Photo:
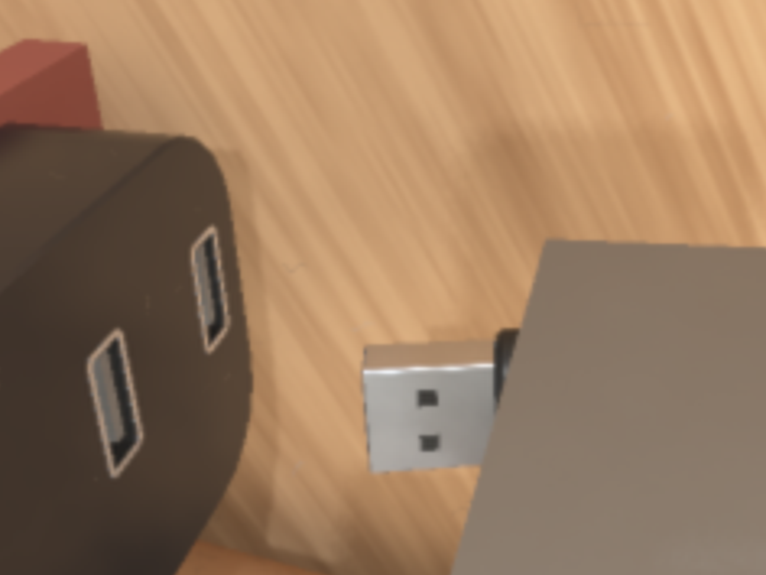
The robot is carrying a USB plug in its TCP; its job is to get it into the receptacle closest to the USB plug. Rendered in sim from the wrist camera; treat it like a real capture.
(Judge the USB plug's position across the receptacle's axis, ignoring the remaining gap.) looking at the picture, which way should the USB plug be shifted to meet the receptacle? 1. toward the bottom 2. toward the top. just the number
1
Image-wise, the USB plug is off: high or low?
High
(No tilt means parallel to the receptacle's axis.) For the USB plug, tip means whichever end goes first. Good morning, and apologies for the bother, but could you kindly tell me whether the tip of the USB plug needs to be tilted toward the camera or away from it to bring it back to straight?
Away
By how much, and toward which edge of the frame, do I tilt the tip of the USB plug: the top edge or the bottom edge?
7.3° toward the top edge
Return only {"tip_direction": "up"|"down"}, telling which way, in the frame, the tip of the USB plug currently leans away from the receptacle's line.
{"tip_direction": "down"}
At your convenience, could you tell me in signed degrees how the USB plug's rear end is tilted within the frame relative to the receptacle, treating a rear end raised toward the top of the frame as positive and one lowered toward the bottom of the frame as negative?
+7.3°
